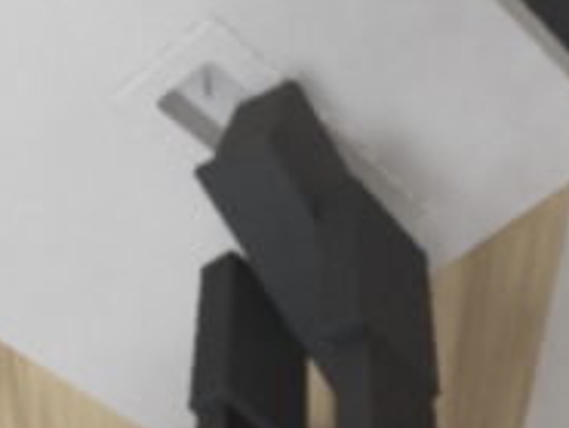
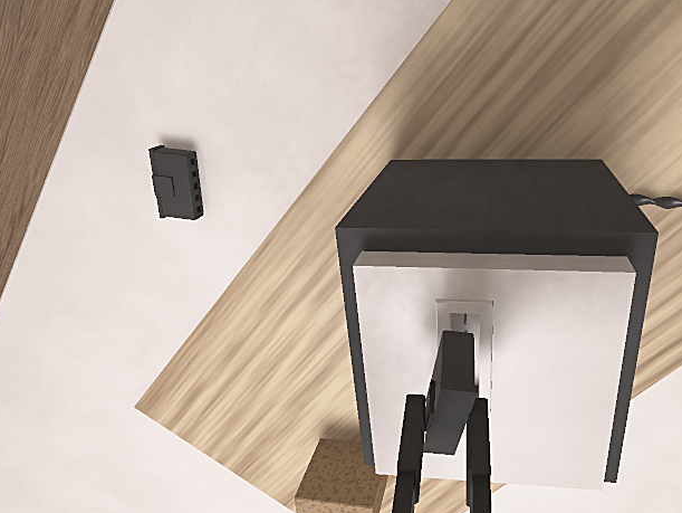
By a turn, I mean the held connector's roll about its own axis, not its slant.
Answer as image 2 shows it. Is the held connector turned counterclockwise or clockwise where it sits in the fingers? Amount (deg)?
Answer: 7 degrees clockwise
